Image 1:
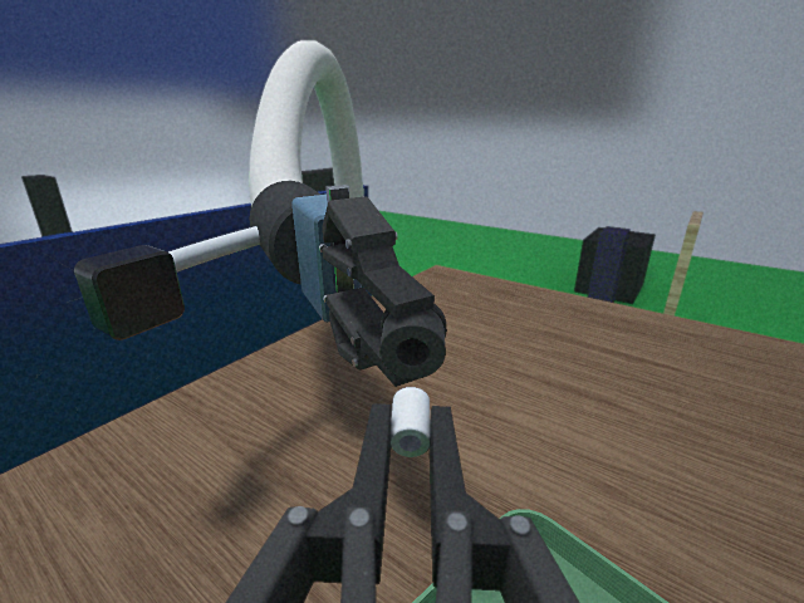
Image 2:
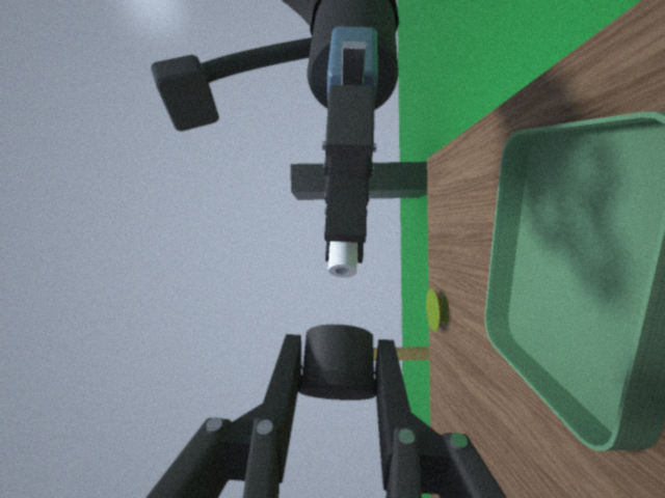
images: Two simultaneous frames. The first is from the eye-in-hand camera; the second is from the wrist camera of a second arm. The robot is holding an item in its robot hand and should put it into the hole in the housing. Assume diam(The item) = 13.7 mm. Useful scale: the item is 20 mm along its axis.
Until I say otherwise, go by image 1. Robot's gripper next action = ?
It's lined up and straight, so push it straight in.
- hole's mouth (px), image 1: [412, 353]
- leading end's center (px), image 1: [411, 401]
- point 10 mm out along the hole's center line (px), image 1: [412, 367]
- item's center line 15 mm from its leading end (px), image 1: [410, 431]
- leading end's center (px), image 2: [342, 271]
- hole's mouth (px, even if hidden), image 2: [339, 335]
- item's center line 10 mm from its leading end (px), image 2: [343, 253]
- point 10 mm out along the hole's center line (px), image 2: [340, 313]
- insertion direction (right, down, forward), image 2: [-0.06, 0.85, -0.52]
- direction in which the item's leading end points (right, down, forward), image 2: [-0.06, 0.85, -0.52]
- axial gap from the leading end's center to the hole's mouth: 31.2 mm
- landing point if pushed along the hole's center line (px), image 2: [339, 335]
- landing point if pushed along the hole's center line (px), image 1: [412, 353]
